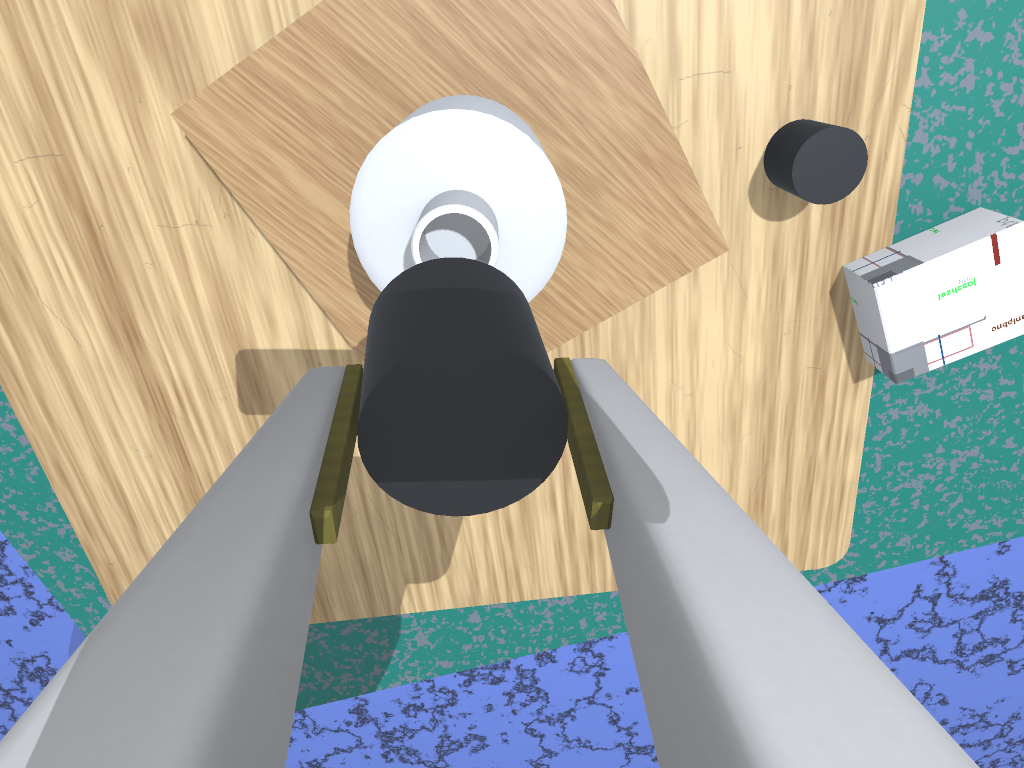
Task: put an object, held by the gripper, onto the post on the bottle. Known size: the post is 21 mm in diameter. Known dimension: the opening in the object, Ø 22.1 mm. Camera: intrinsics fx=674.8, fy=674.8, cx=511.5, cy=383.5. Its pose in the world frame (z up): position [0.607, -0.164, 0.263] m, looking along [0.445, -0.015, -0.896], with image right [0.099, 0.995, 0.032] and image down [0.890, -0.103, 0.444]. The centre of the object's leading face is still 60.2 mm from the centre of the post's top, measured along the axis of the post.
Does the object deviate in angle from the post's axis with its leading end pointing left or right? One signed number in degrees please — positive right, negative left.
-6

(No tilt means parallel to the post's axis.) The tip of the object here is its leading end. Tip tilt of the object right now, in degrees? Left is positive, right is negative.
+6°

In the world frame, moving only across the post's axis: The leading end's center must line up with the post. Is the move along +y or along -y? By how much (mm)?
-y, 2.5 mm

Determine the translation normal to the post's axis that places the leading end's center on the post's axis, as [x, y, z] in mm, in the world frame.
[2.4, -2.5, 0.0]

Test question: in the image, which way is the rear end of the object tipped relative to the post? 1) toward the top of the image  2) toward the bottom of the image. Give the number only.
2

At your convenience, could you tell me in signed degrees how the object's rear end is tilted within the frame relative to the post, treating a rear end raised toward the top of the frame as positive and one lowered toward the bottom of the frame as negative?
-5°

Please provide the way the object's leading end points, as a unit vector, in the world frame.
[-0.10, -0.09, -0.99]

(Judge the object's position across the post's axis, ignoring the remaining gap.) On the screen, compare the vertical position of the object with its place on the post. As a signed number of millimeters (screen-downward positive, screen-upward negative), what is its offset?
-2.7 mm

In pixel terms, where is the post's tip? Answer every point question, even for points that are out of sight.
(455, 249)

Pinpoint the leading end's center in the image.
(452, 334)

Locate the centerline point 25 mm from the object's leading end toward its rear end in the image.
(463, 427)

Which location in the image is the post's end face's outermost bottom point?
(456, 289)

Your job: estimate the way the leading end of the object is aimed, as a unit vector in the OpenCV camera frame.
[-0.13, -0.52, 0.84]

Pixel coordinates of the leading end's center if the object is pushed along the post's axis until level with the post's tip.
(464, 238)

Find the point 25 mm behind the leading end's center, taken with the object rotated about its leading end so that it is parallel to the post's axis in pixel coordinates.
(442, 412)
